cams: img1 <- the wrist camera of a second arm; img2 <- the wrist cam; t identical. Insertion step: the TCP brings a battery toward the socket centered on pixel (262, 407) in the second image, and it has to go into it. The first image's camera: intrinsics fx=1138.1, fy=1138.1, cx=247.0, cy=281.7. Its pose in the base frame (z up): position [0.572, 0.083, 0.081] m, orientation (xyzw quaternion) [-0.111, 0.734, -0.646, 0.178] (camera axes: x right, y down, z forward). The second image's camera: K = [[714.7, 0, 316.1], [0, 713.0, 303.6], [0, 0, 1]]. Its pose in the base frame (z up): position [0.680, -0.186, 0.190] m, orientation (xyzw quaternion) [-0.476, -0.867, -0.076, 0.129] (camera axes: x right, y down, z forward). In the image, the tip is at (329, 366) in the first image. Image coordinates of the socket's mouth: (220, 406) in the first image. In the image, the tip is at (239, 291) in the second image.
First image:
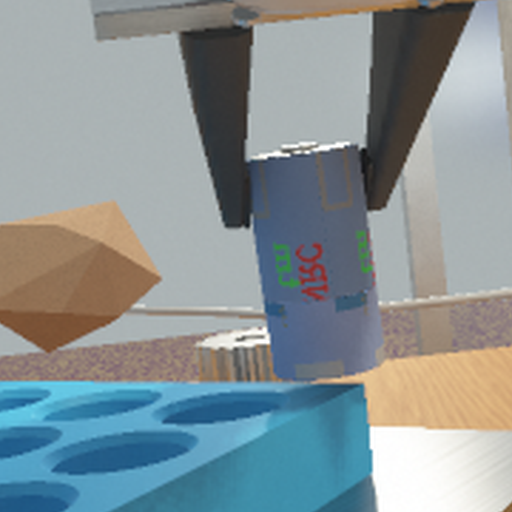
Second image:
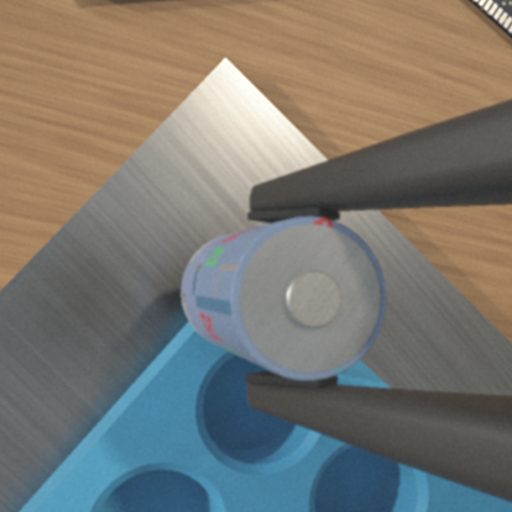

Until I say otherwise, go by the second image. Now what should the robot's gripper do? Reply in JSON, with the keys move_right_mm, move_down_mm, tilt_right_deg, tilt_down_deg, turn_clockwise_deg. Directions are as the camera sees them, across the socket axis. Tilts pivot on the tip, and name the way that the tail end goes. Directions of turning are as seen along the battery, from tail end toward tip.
{"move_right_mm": 6.3, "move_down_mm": 27.0, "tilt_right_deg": -2, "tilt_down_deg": -2, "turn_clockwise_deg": 0}
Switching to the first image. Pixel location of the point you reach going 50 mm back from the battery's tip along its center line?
(300, 150)
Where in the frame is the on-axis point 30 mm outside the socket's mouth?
(203, 273)
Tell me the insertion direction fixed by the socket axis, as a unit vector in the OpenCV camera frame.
[0.12, 0.99, 0.10]
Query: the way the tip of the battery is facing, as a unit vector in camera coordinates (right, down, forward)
[0.14, 0.98, 0.14]
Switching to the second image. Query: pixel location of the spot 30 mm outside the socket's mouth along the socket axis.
(298, 431)
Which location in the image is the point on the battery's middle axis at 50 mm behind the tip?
(312, 299)
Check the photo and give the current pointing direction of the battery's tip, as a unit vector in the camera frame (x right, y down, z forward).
[-0.33, -0.04, 0.94]
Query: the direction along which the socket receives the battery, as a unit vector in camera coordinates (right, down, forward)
[-0.30, -0.01, 0.96]
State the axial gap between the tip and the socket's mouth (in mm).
4.1 mm
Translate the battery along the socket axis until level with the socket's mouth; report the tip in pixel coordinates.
(235, 291)
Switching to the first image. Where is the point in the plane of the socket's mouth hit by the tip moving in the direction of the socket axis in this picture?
(331, 384)
